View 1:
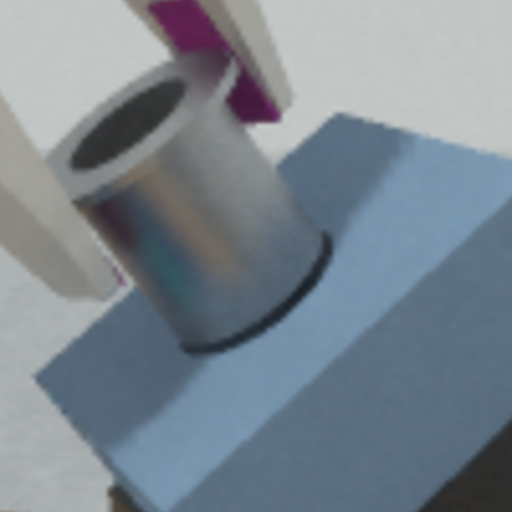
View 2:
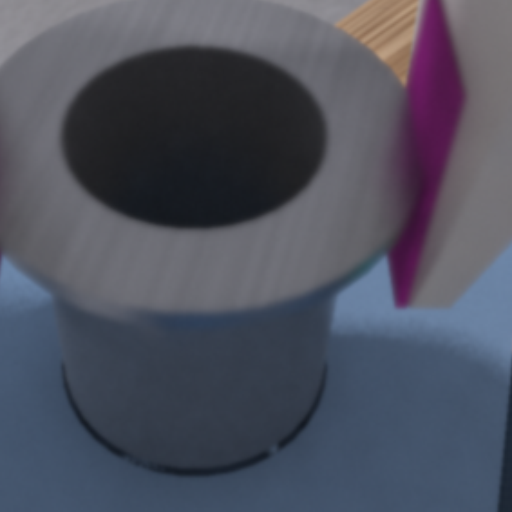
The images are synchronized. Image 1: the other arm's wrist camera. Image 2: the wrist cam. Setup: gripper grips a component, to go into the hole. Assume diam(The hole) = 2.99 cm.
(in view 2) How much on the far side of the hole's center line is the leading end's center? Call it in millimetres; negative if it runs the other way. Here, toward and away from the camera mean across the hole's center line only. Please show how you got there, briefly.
View 2: leading end at (194, 353), hole at (194, 358)
View 1: leading end at (247, 282), hole at (255, 290)
Let g be the gap along the axis, d the offset away from view 2's camera, and s the offset to the right in view 2
s ≈ 0.0 mm
In view 2 it looks 0.5 mm out along the axis: 0.57 g + 0.82 d = 0.5
In view 1 it looks 1.7 mm out along the axis: 0.92 g - 0.36 d - 0.17 s = 1.7
Solving: g = 1.6 mm, d = -0.5 mm
Answer: -0.5
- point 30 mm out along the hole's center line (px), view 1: (147, 147)
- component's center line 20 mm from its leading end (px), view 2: (194, 233)
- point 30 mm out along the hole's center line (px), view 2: (194, 165)
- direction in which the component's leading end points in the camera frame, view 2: [0.00, 0.61, 0.80]
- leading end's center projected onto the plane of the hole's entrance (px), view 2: (194, 361)
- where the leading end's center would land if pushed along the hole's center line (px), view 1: (253, 290)
